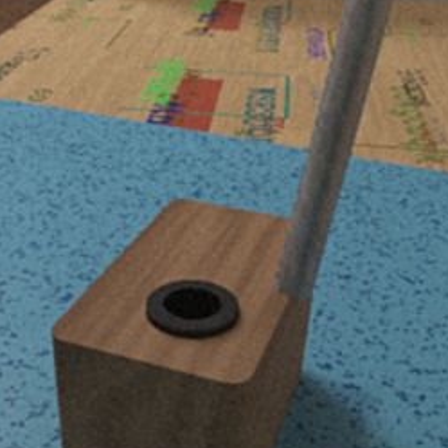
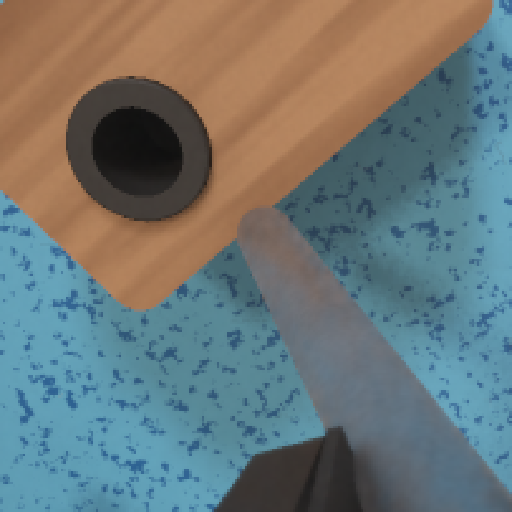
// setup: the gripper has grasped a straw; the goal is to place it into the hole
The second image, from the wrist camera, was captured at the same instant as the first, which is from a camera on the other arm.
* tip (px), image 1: (292, 290)
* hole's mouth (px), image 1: (192, 303)
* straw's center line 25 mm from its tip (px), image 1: (321, 181)
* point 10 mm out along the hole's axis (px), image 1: (194, 264)
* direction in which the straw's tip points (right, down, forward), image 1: [-0.19, 0.92, 0.34]
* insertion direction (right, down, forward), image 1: [-0.02, 0.85, 0.53]
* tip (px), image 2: (265, 235)
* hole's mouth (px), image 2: (137, 152)
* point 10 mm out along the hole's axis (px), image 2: (119, 168)
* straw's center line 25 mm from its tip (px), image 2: (289, 272)
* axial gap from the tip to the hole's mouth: 4.2 mm
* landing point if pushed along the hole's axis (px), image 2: (268, 227)
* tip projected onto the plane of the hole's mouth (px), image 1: (290, 306)
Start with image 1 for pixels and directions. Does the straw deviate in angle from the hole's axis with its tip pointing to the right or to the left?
left
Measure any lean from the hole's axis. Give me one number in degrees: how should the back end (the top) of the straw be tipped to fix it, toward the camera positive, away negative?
+13°
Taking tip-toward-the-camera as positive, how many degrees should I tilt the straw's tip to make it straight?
-13 degrees
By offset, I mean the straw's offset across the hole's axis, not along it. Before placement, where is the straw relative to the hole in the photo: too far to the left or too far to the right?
It's too far to the right.
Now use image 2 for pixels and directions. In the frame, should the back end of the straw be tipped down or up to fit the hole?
down
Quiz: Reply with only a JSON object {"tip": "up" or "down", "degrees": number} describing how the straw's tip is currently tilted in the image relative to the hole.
{"tip": "down", "degrees": 5}
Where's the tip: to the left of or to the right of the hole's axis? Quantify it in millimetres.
18.6 mm right
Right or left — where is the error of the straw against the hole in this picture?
Right
